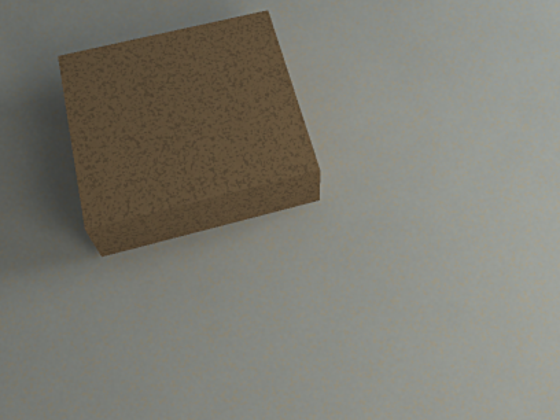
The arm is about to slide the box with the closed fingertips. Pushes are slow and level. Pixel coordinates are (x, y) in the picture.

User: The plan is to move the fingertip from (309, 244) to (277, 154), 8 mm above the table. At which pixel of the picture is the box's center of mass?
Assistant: (188, 128)

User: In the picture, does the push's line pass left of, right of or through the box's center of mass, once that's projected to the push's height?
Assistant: Right of it

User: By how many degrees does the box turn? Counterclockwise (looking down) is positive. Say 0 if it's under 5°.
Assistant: 17
